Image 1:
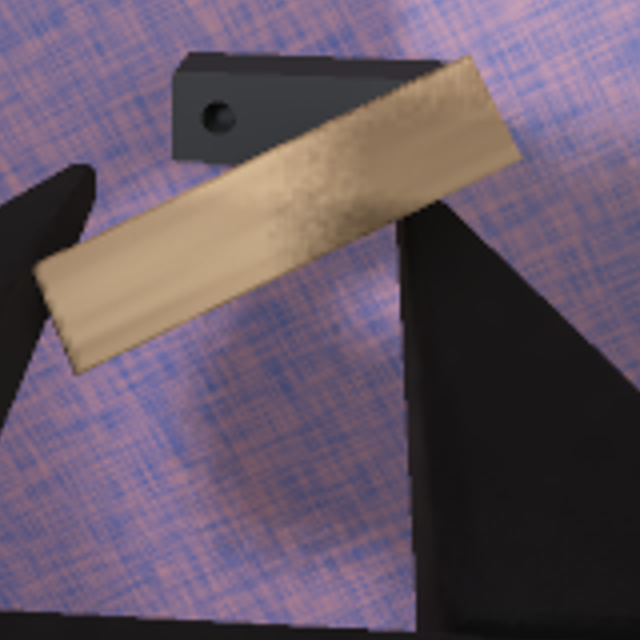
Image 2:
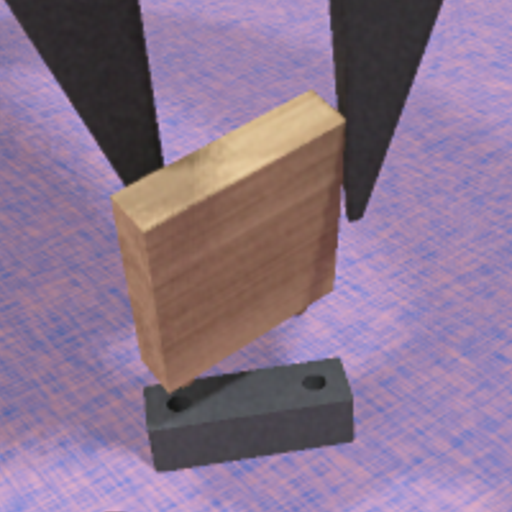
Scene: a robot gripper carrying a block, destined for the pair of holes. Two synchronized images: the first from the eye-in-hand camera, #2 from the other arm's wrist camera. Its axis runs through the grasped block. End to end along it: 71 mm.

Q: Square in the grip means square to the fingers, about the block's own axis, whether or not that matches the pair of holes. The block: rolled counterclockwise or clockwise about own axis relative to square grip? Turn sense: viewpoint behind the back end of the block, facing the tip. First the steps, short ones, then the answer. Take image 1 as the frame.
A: Across its tip, its midline runs from [302, 155] to [317, 186]
Square in the fingers, that would run from [310, 153] to [309, 187]
So it's rolled about 28° counterclockwise
Answer: counterclockwise

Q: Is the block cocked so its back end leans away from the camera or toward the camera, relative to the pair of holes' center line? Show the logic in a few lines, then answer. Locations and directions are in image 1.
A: If it were straight, the block would be seen about 21° from end-on
It's seen about 5° from end-on
Its back end leans 21 - 5 = 16° toward the camera, so its tip points away from the camera
Answer: toward

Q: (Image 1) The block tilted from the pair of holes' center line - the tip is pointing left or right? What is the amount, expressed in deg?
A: right, 3°

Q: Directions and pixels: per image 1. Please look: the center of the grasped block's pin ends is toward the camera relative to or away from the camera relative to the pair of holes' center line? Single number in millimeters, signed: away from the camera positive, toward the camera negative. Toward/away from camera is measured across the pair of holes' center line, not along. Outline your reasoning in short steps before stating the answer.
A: Image 1: tip at [310, 170], pair of holes at [314, 122]
Image 2: tip at [240, 342], pair of holes at [247, 392]
Let g be the gap along the axis, d the offset away from image 1's camera, and s the offset to the right in image 1
s ≈ 0.4 mm
In image 1 it looks 8.9 mm out along the axis: 0.31 g + 0.95 d = 8.9
In image 2 it looks 13.8 mm out along the axis: 0.75 g + 0.66 d + 0.03 s = 13.8
Solving: g = 14.2 mm, d = 4.7 mm
Answer: 4.7

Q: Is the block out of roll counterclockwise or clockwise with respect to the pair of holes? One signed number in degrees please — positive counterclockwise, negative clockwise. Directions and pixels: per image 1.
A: 28

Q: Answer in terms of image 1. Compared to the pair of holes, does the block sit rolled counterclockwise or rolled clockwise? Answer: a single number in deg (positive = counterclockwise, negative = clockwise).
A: 28
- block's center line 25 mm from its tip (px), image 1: [301, 181]
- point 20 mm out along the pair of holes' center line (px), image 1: [309, 157]
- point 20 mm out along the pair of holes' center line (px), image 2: [240, 336]
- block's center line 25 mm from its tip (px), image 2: [238, 286]
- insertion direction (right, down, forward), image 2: [0.06, 0.78, 0.62]
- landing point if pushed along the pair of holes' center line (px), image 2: [245, 381]
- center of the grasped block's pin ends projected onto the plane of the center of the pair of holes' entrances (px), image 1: [313, 144]
